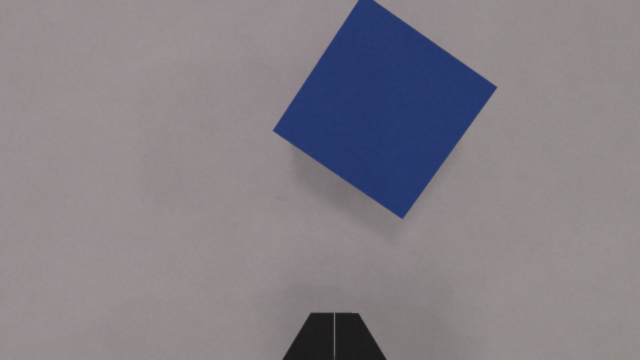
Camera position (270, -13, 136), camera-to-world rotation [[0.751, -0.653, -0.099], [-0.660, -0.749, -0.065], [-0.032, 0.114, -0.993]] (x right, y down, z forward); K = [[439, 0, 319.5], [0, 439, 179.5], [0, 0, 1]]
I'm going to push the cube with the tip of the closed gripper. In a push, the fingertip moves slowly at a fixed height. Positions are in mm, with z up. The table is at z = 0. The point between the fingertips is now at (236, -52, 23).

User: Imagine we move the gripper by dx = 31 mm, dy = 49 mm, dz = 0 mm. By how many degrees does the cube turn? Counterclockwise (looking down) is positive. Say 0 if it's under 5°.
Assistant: -32

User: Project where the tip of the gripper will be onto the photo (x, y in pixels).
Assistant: (299, 106)

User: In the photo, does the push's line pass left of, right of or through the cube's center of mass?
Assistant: Left of it

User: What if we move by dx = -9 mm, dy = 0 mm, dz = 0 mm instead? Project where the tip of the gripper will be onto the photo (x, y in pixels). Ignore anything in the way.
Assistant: (308, 343)

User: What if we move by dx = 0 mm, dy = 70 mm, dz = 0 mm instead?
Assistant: (156, 124)
